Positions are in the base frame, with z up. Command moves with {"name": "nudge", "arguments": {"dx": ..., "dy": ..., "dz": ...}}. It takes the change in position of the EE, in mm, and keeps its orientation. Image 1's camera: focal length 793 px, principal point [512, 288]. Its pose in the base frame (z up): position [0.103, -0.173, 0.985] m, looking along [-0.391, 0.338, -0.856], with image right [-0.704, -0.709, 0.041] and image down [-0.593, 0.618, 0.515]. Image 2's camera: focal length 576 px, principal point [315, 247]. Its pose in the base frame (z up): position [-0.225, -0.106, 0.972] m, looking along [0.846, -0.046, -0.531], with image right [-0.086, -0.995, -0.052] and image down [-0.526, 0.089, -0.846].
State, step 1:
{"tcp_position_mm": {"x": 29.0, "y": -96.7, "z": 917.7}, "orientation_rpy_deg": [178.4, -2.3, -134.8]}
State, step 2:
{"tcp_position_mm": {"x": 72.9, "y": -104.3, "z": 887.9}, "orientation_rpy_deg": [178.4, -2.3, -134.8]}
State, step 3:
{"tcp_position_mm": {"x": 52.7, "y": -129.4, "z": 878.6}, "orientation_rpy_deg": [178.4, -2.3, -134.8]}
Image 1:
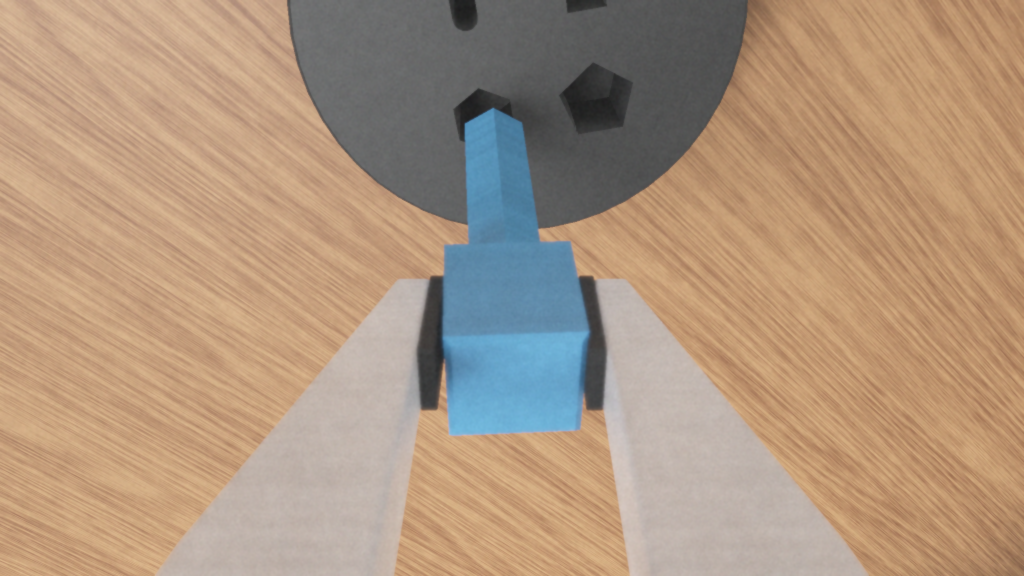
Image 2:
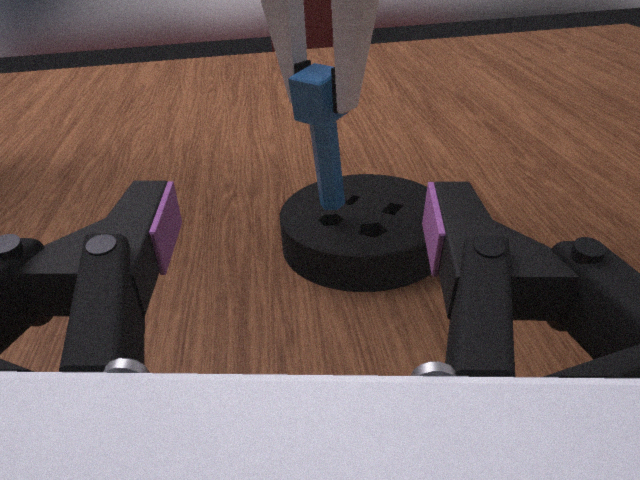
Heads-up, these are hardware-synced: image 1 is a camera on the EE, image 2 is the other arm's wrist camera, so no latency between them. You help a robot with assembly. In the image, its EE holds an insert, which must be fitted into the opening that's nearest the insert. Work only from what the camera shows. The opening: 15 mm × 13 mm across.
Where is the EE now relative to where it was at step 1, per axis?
{"x": 23.7, "y": -32.7, "z": -39.1}

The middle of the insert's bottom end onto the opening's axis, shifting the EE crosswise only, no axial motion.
{"name": "nudge", "arguments": {"dx": 1.4, "dy": 1.2, "dz": 0.0}}

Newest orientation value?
[178.4, -2.3, -134.8]
